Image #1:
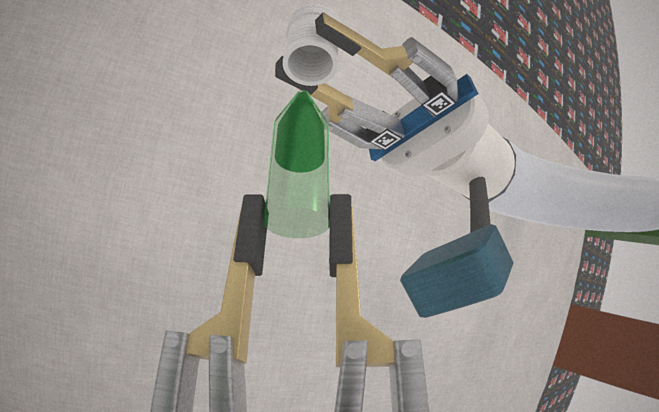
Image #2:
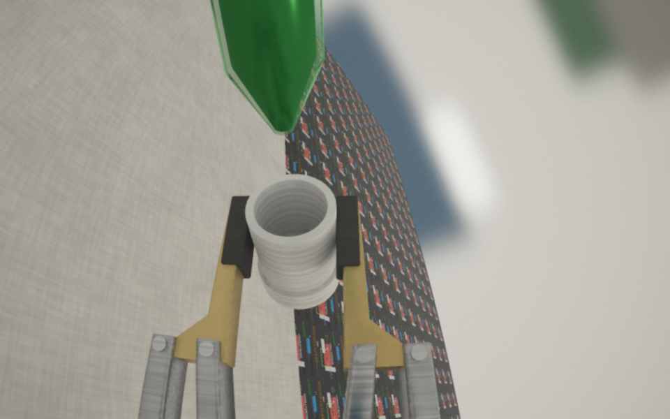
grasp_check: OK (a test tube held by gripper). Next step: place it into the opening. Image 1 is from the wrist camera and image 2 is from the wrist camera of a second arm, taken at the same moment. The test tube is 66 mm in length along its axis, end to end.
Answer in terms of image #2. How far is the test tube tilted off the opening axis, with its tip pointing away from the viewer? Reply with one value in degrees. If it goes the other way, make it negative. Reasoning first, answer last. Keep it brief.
If it were straight, the test tube would be seen about 54° from end-on
It's seen about 51° from end-on
Its rear end leans 54 - 51 = 3° toward the viewer, so its tip points away from the viewer
Final answer: 3
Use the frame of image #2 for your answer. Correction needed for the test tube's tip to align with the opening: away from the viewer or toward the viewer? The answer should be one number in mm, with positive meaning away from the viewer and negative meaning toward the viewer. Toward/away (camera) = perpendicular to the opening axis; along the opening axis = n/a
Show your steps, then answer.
Image #2: tip at (283, 128), opening at (290, 206)
Image #1: tip at (302, 94), opening at (310, 64)
Let g be the gap along the axis, d the offset away from image #2's camera, and s the offset to the right in image #2
s ≈ 0.9 mm
In image #2 it looks 20.5 mm out along the axis: 0.66 g + 0.75 d = 20.5
In image #1 it looks 14.2 mm out along the axis: 0.57 g - 0.33 d - 0.76 s = 14.2
Solving: g = 27.8 mm, d = 2.9 mm
Final answer: -2.9
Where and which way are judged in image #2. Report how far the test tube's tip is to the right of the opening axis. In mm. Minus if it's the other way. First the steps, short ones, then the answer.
Tip at (283, 128), opening at (290, 206)
Gap along the axis ≈ 27.9 mm
Pushed straight in, it lands at (292, 199)
Its miss has a component of 2.9 px to the right
Scale that way ≈ 3.18 px/mm
Offset = 2.9 / 3.18 = 0.9 mm
Final answer: 0.9
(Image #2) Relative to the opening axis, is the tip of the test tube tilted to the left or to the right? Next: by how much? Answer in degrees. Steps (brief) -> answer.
Tip at (283, 128)
30 mm back along its center line: (269, 21)
If it were straight, that would be at (271, 19)
The difference has a component of 2.8 px to the left
At about 4.7 px/mm, that's 2.8 / 4.7 = 0.6 mm
Its rear end leans asin(0.6 / 30) = 1° that way, so its tip points to the right
Final answer: right, 1 deg
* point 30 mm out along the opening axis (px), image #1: (306, 101)
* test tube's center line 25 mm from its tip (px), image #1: (300, 135)
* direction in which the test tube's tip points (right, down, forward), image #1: [-0.01, -0.86, 0.51]
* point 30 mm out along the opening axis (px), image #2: (279, 128)
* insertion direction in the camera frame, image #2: [0.00, 0.65, 0.76]
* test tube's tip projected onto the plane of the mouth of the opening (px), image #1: (306, 60)
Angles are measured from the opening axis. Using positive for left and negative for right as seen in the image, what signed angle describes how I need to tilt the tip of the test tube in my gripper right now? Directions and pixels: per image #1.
-2°
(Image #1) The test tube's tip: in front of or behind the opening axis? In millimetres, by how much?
in front, 1.9 mm
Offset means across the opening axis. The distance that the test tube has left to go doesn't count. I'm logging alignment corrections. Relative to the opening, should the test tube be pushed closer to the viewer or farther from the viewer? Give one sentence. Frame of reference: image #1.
It should be pushed farther from the viewer.
